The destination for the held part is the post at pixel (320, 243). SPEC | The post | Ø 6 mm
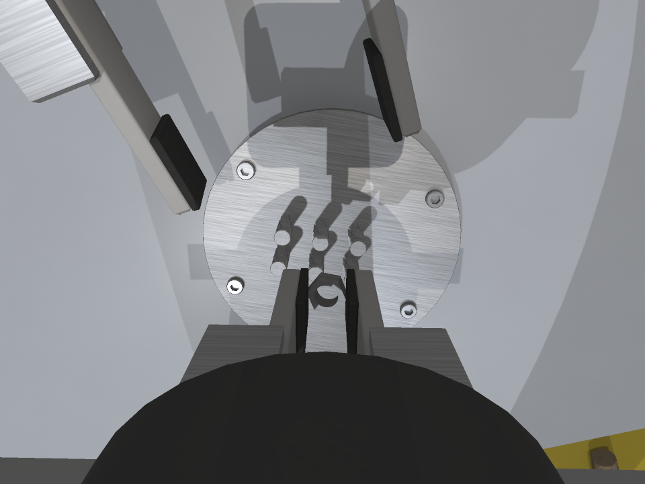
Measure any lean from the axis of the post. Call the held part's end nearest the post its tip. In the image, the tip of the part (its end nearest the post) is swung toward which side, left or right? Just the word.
right
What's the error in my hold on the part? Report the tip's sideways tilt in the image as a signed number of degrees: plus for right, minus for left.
7°
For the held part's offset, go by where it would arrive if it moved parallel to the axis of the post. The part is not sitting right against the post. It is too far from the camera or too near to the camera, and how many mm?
Too far from the camera, by 3.2 mm.
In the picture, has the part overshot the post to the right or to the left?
It has overshot to the right.
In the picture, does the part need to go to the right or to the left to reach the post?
It needs to go to the left.
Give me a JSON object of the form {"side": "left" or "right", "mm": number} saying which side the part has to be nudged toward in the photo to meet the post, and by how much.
{"side": "left", "mm": 3.1}
